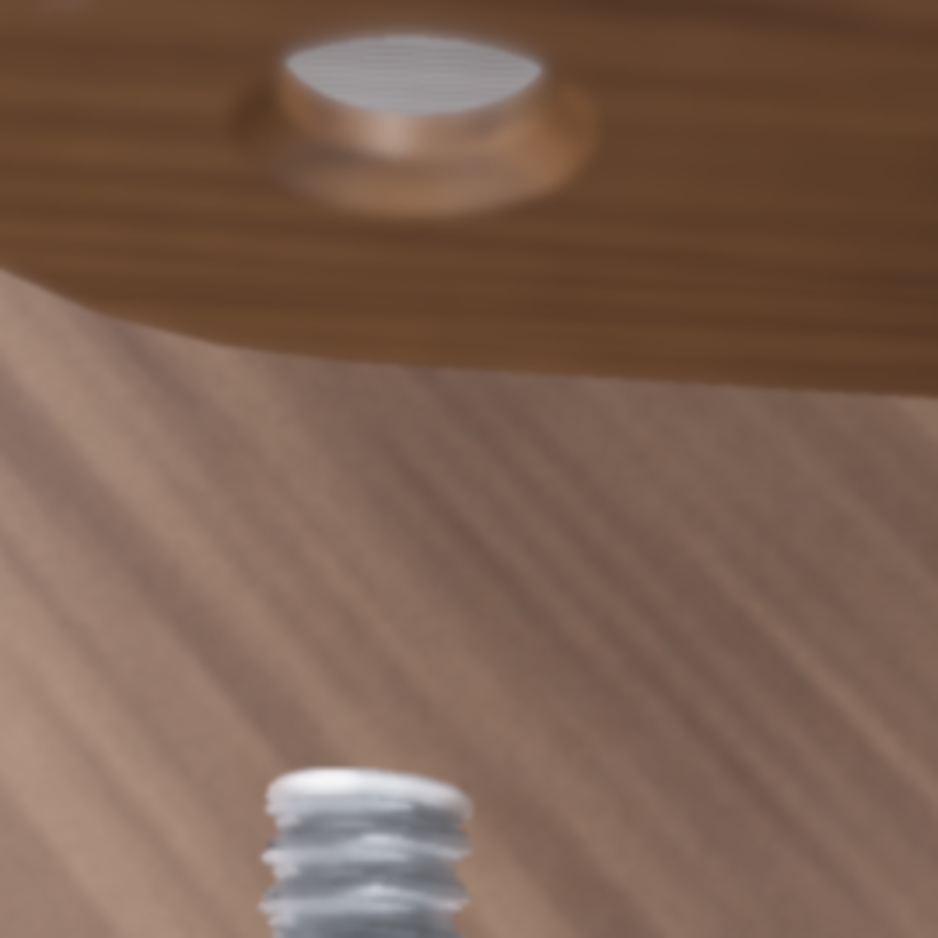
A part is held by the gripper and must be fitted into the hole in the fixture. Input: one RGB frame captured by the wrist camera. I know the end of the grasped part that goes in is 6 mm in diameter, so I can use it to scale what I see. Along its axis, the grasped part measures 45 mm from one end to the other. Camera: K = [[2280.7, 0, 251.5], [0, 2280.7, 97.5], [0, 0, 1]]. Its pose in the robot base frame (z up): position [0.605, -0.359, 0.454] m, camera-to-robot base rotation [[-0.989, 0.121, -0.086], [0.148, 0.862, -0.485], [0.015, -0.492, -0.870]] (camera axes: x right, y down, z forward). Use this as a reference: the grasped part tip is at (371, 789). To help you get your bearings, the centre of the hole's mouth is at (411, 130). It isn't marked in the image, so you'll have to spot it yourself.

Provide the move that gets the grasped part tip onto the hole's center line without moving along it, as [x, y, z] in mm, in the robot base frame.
[0.5, -0.1, 16.9]
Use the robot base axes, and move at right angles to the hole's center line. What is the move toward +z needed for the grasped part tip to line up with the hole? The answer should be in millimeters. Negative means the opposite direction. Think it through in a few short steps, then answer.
Move to the right ≈ 0.5 mm, along [-0.98, 0.21, 0.06]
Move further from the camera ≈ -16.9 mm, along [-0.05, 0.01, -1.00]
z: 0.5 × 0.06 + -16.9 × -1.0 = 16.9 mm
Final answer: 16.9
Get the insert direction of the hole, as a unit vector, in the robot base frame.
[-0.21, -0.98, 0.00]
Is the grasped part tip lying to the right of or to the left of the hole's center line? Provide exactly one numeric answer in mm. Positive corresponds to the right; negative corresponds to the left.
-0.5
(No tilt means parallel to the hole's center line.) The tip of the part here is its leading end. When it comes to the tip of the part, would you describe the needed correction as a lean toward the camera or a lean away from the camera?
Away
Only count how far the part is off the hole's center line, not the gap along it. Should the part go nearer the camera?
Yes
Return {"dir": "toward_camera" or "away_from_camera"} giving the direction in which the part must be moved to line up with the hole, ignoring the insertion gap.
{"dir": "toward_camera"}
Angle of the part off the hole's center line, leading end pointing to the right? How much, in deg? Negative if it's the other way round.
1
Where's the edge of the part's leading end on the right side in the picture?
(472, 797)
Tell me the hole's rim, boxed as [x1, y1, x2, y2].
[273, 60, 550, 194]
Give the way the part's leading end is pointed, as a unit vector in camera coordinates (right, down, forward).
[0.08, -0.88, 0.46]
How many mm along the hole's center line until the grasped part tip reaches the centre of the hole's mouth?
12.0 mm
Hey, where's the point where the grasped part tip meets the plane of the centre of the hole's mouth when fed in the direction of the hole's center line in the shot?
(384, 394)
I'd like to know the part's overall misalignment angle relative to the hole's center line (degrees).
2
